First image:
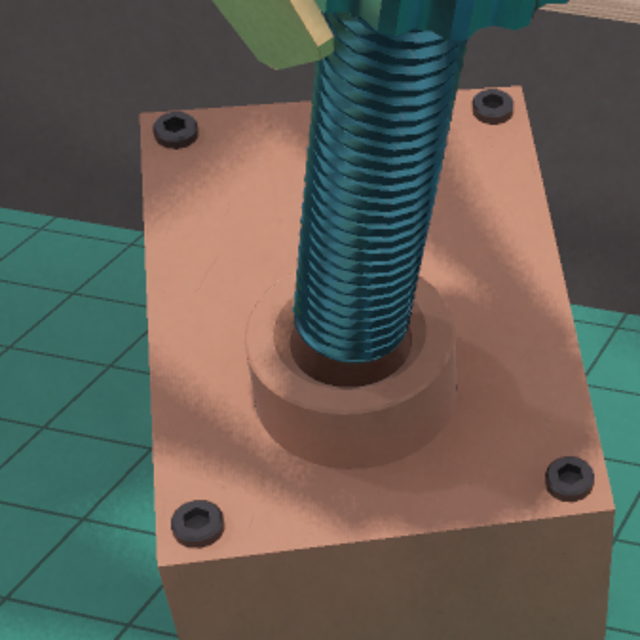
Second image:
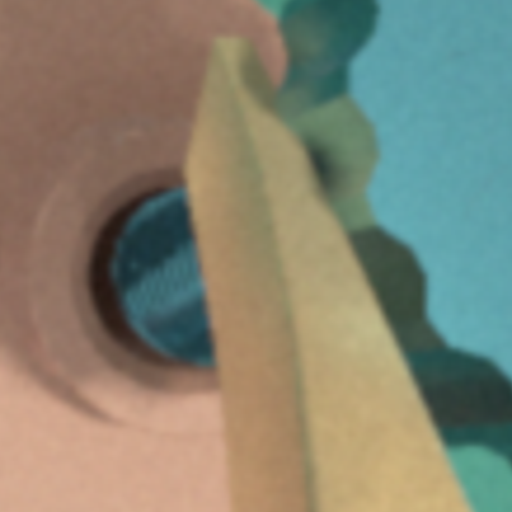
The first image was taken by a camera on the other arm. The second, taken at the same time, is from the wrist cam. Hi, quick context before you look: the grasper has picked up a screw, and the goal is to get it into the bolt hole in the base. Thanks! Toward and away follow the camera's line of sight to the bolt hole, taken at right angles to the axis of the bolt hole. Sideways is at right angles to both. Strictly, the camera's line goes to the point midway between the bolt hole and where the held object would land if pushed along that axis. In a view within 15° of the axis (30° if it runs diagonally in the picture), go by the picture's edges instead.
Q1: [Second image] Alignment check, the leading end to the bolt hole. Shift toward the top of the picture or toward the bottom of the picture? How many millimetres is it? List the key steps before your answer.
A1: Leading end at (198, 277), bolt hole at (183, 280)
Gap along the axis ≈ 3.9 mm
Pushed straight in, it lands at (186, 272)
Its miss has a component of 9.1 px toward the top of the picture
Scale that way ≈ 10.91 px/mm
Offset = 9.1 / 10.91 = 0.8 mm
So: 0.8 mm down

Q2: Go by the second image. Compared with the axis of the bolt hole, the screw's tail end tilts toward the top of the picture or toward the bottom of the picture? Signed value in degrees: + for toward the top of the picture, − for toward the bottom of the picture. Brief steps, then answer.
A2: Leading end at (198, 277)
50 mm back along its center line: (407, 216)
If it were straight, that would be at (410, 375)
The difference has a component of 143.0 px toward the top of the picture
At about 14.49 px/mm, that's 143.0 / 14.49 = 9.9 mm
Its tail end leans asin(9.9 / 50) = 11° that way, so its leading end points toward the bottom of the picture
So: 11

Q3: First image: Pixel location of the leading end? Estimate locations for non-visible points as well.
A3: (351, 316)

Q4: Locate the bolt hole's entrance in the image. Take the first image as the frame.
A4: (350, 331)

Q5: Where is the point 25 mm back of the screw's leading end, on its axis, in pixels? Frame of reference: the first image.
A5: (367, 209)

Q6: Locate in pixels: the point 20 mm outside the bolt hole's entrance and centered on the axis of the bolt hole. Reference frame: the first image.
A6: (338, 230)

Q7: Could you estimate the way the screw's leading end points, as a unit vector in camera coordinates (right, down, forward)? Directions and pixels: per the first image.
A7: [-0.27, 0.47, 0.84]

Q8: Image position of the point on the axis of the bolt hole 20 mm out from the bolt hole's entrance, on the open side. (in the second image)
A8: (252, 313)

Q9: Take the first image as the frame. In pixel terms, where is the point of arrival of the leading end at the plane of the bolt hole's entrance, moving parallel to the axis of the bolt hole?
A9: (353, 335)
